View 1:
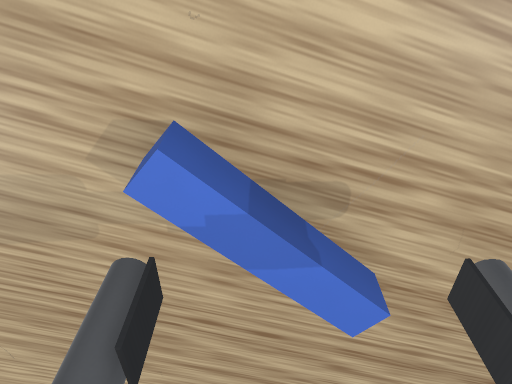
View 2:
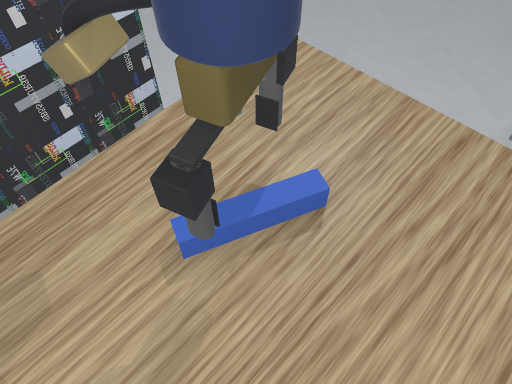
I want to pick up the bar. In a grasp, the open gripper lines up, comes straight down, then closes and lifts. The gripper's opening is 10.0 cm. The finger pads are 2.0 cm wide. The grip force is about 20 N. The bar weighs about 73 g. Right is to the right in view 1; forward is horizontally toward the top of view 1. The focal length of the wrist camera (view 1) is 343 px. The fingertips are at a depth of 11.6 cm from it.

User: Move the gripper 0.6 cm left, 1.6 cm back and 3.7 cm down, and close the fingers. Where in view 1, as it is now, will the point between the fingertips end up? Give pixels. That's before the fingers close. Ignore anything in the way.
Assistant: [281, 241]

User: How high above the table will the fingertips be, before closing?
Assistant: 1.3 cm

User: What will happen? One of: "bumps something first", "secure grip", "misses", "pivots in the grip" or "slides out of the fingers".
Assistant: secure grip

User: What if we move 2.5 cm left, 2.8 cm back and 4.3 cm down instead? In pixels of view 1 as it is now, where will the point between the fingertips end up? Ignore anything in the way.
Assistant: [241, 252]
